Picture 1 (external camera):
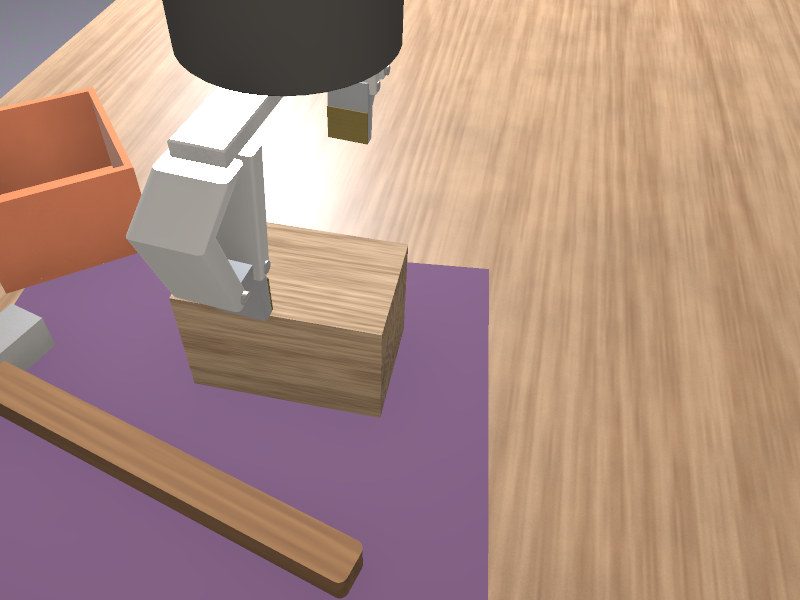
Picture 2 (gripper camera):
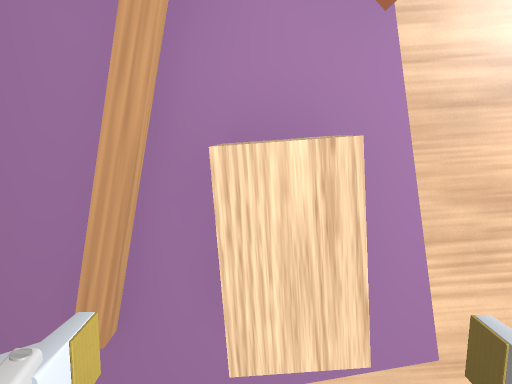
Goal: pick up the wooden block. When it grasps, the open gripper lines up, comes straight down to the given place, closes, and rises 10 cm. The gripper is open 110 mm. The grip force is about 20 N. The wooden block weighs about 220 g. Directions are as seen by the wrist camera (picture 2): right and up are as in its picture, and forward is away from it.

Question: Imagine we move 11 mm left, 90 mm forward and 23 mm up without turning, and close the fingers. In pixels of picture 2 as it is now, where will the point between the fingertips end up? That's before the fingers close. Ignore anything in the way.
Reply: (251, 233)

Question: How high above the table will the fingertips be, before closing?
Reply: 14 mm

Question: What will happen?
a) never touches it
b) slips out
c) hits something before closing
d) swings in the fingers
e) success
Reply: e

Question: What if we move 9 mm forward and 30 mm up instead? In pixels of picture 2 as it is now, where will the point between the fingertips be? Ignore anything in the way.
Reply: (282, 240)

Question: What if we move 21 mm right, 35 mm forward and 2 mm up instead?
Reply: (330, 302)

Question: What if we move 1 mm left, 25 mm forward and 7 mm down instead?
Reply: (277, 336)

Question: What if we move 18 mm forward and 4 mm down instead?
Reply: (280, 336)
